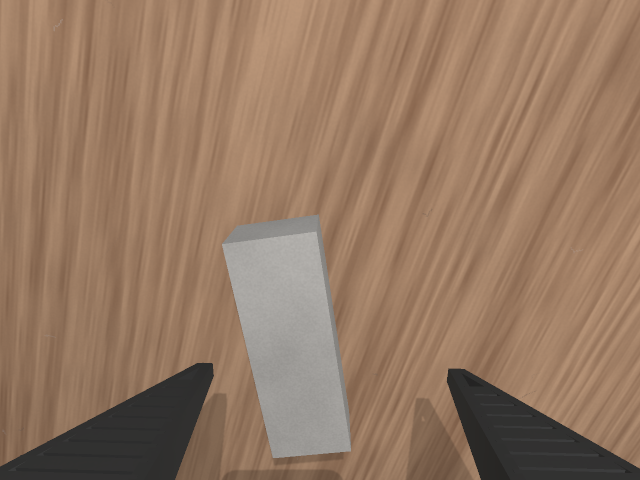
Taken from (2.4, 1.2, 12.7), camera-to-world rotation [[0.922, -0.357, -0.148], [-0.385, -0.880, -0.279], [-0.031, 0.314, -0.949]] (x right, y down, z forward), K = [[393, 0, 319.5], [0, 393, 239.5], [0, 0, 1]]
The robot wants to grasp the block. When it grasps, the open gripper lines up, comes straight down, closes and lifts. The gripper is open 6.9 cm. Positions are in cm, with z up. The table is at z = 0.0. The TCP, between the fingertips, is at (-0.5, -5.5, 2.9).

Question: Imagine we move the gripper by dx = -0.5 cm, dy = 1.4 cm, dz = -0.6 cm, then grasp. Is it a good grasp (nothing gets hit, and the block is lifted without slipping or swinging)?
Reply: No

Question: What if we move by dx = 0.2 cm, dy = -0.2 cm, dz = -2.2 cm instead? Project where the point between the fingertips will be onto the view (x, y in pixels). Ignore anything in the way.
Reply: (338, 334)
